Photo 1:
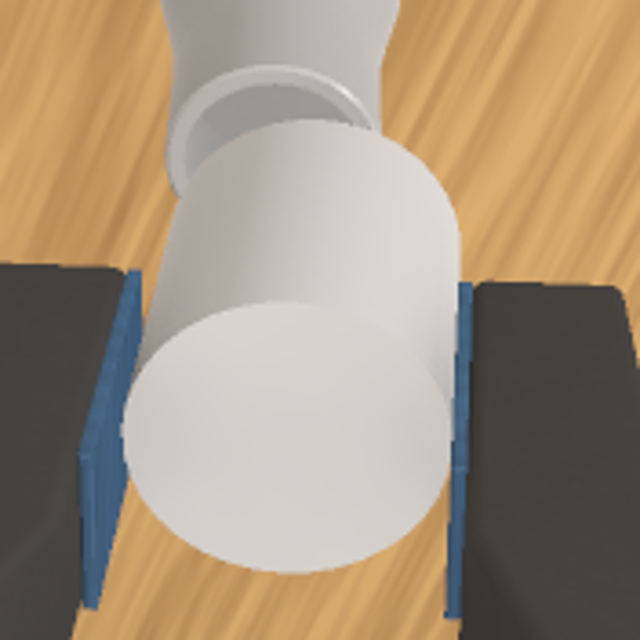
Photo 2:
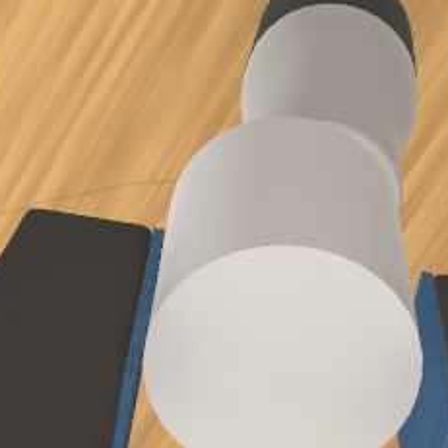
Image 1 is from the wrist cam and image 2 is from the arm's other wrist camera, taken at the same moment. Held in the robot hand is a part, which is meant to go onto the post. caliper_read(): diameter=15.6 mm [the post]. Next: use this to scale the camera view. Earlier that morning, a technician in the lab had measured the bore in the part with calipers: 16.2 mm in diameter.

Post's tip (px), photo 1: (273, 160)
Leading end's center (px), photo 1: (316, 244)
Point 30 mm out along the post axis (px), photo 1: (263, 414)
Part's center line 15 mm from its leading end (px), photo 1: (299, 363)
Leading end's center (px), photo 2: (284, 221)
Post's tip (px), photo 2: (320, 200)
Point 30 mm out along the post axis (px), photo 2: (306, 352)
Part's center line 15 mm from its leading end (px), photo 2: (283, 307)
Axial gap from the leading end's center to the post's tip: 9.3 mm
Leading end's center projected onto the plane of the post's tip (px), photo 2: (290, 183)
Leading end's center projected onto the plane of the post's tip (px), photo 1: (317, 173)
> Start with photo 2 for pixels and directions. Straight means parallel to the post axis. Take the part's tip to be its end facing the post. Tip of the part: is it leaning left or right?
Left.
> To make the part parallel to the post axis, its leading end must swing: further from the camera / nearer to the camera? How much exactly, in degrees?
3° further
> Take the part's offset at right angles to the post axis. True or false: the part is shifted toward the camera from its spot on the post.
True
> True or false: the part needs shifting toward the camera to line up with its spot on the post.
False
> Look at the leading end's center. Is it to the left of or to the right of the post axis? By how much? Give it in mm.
3.0 mm left
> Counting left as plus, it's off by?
3.0 mm
